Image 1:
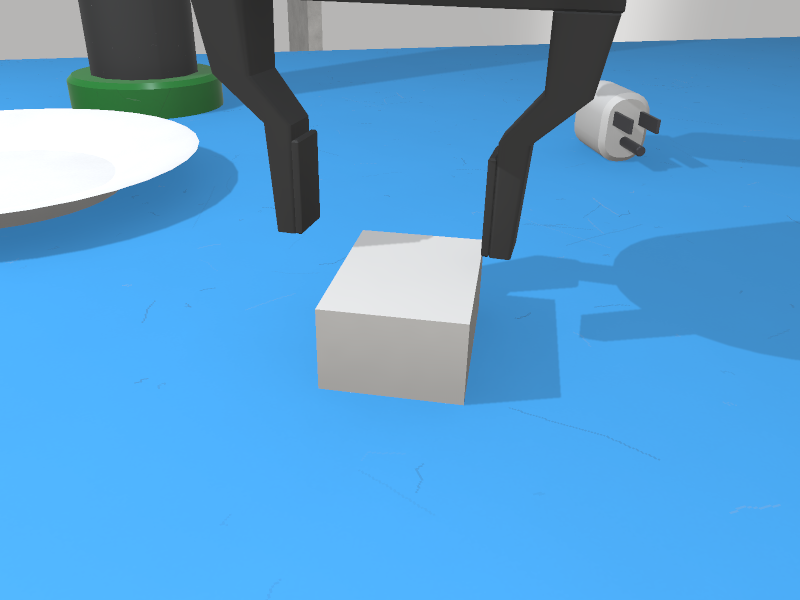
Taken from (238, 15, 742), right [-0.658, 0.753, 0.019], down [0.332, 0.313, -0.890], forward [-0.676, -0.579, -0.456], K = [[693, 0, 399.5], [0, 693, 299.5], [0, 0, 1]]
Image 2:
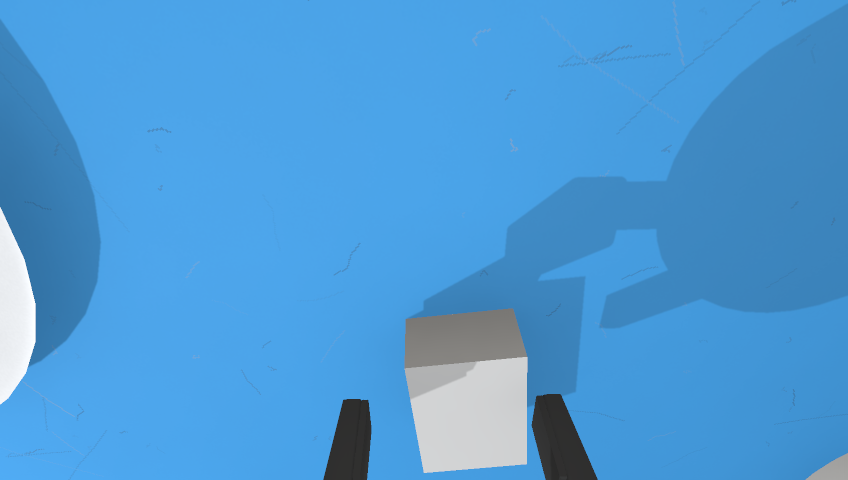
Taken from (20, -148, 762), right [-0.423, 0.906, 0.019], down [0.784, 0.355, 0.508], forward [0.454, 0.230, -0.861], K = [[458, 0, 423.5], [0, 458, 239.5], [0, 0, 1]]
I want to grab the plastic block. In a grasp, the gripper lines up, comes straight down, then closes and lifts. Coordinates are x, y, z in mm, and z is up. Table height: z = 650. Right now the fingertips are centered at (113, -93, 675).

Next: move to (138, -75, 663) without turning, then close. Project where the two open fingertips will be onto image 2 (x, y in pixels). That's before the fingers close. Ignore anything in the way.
(397, 443) and (533, 440)

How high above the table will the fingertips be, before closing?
13 mm

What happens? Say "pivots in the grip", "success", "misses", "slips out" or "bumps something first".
success
